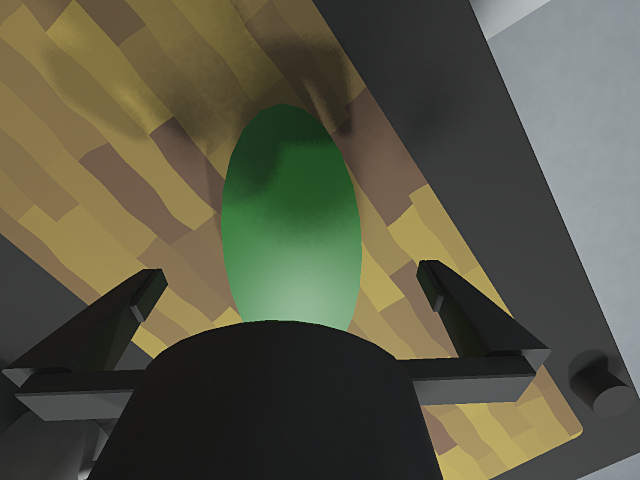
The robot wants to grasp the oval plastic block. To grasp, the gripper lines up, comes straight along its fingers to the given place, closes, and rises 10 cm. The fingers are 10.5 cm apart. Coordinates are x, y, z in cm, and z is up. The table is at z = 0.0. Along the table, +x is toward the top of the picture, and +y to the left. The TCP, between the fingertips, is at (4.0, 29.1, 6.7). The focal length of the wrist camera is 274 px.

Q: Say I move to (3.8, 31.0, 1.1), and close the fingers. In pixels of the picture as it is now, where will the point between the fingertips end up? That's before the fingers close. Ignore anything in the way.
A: (267, 235)

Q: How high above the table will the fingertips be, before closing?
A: 1.1 cm

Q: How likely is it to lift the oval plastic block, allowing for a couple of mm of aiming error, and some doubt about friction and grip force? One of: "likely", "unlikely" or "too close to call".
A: too close to call
